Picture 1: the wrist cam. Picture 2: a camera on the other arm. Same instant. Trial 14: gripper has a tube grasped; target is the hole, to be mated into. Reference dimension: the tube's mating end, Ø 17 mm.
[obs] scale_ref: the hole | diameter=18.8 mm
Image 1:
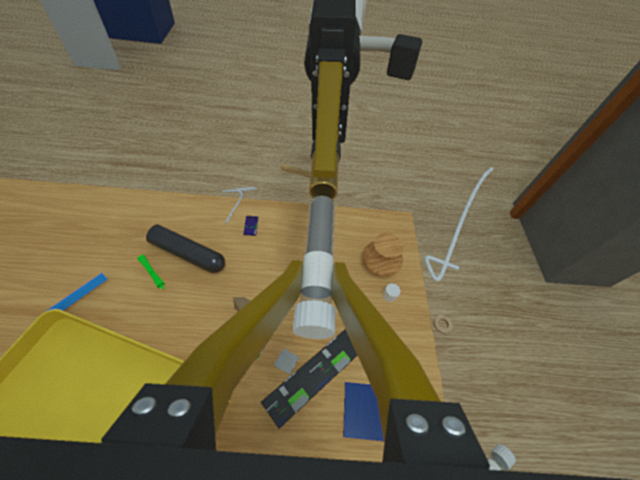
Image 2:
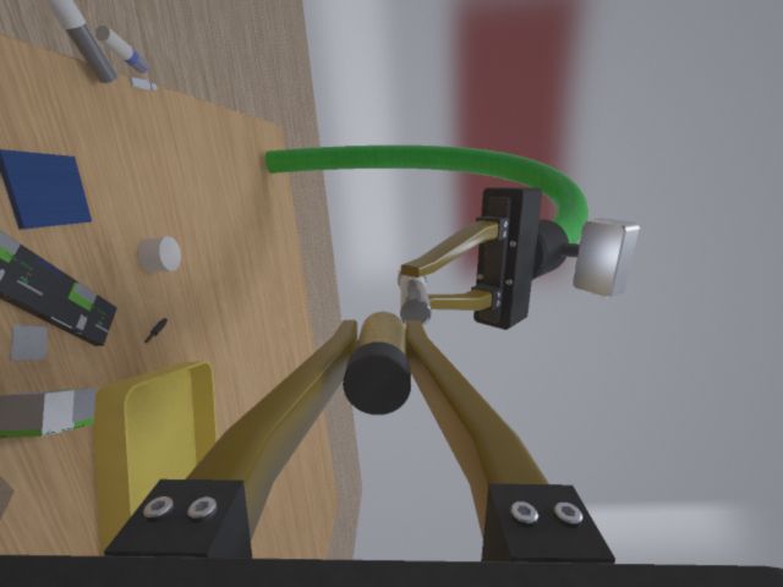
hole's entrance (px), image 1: [323, 192]
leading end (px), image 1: [322, 204]
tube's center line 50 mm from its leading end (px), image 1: [317, 271]
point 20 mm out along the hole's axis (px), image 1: [321, 213]
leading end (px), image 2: [415, 314]
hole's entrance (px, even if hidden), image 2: [383, 332]
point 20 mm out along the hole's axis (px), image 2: [384, 317]
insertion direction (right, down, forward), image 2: [-0.02, 0.28, -0.96]
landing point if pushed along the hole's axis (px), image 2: [417, 331]
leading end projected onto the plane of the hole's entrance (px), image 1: [324, 176]

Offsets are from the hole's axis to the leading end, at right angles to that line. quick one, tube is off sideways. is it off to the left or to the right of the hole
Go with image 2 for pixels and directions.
to the right

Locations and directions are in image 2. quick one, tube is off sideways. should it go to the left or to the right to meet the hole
to the left

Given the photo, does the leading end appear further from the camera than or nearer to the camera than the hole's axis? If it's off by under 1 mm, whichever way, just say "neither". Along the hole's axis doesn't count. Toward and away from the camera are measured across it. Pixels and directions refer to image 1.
nearer

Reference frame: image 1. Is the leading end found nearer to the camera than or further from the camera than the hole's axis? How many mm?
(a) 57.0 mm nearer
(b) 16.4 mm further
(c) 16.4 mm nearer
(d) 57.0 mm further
c
